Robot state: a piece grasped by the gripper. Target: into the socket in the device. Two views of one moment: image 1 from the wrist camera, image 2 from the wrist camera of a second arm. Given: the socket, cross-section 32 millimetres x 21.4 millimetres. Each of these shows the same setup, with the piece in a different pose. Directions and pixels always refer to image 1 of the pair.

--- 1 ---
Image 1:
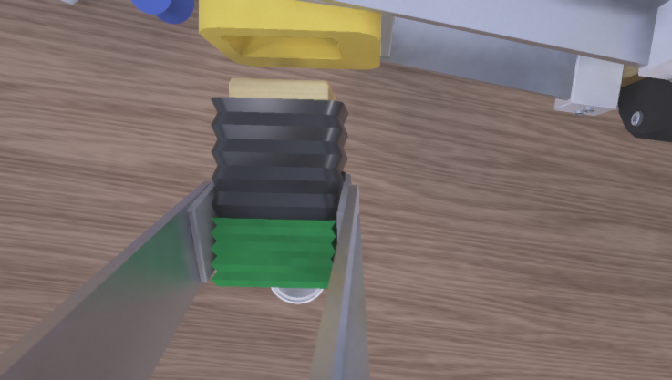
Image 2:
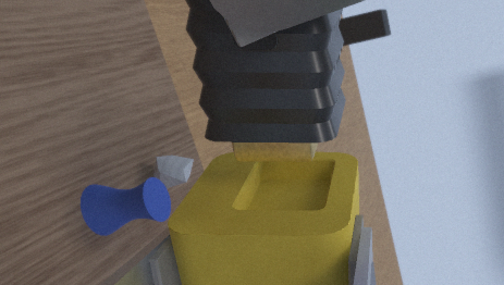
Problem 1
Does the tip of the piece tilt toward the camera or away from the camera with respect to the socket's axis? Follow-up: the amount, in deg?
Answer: 0.0°
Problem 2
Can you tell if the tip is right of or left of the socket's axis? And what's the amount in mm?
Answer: 0 mm

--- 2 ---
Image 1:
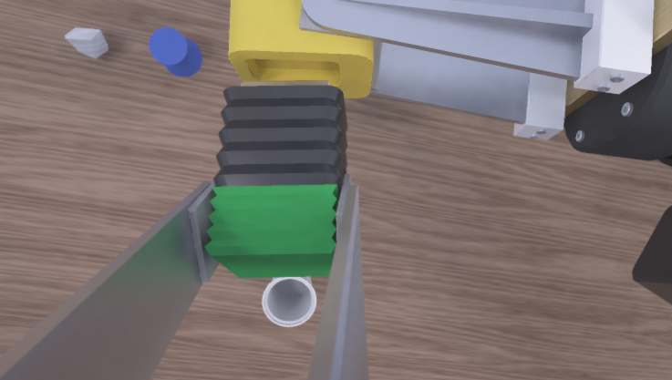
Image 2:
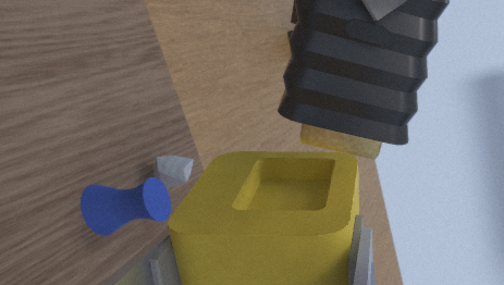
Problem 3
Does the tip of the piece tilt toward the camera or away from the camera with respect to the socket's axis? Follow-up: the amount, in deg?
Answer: 14.3° away
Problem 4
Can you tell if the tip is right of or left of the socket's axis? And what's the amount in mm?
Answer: 2 mm left

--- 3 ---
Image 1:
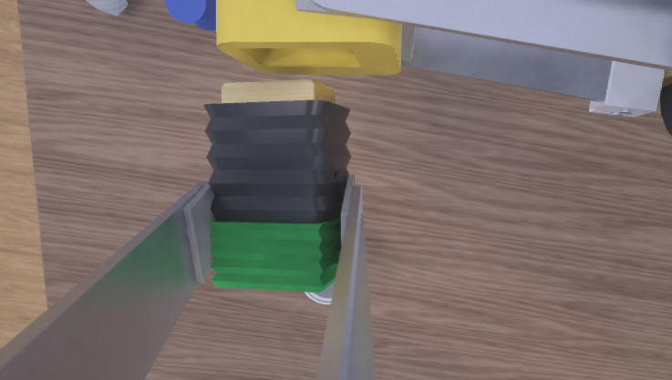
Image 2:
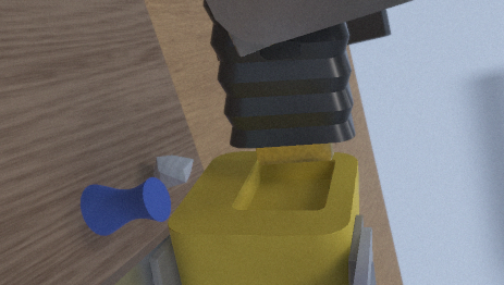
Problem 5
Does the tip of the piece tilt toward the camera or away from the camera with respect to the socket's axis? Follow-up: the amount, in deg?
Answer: 1.2° toward
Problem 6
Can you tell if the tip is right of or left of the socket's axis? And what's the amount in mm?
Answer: 7 mm left

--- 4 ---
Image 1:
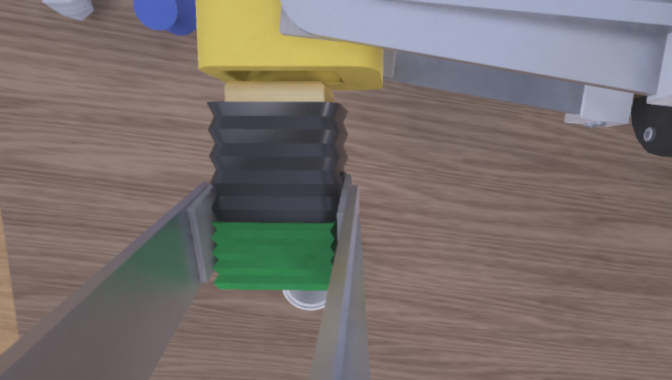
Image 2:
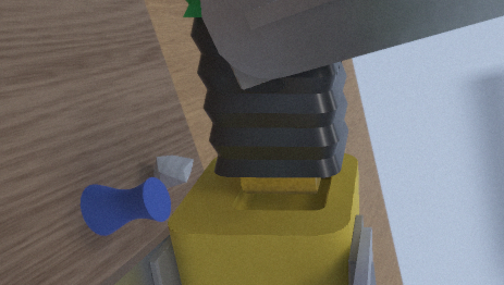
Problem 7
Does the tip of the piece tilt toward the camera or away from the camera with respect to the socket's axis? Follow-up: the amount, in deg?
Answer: 0.0°
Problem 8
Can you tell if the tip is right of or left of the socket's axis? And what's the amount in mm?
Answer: 1 mm left

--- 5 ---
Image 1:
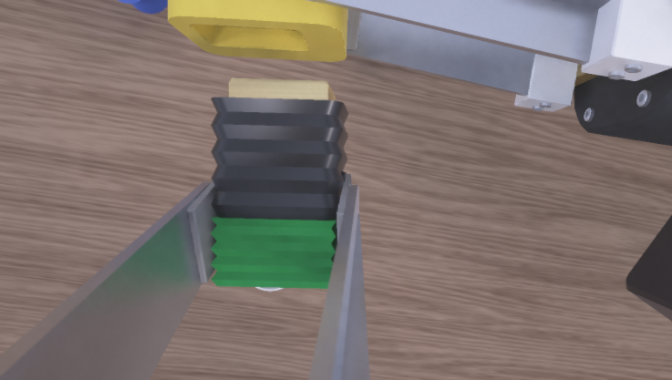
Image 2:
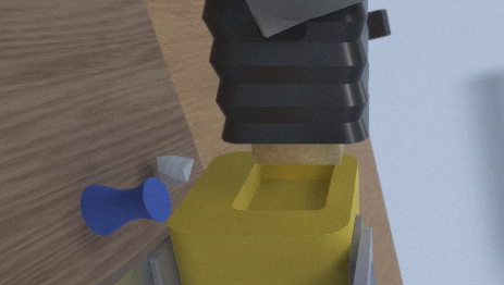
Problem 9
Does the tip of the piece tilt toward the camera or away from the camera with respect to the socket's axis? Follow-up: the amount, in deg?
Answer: 0.3° away
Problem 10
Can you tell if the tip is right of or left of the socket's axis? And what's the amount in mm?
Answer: 10 mm right

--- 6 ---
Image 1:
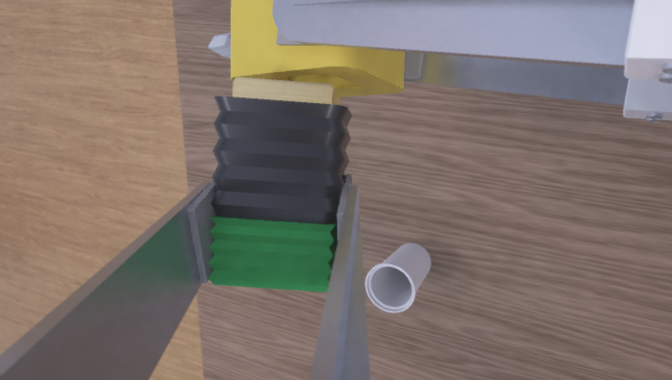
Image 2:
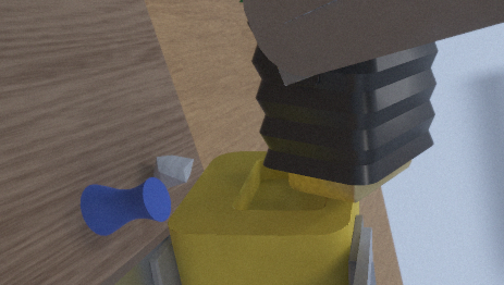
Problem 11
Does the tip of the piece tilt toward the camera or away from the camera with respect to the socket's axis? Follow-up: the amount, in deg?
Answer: 1.9° toward
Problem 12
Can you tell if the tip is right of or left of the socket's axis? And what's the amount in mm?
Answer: 5 mm left
